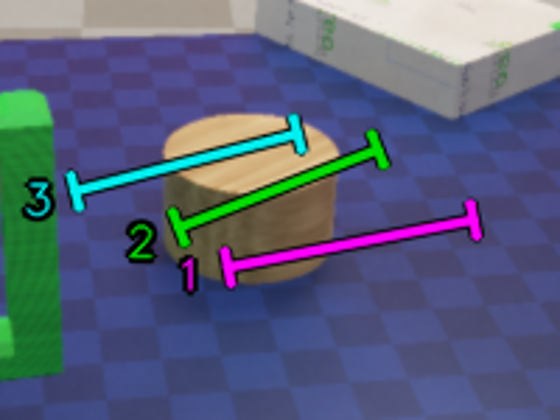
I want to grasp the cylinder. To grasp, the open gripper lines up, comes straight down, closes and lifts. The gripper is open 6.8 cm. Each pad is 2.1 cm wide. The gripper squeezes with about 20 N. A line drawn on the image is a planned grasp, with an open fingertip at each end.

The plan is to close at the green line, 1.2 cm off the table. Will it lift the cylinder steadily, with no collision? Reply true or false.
true
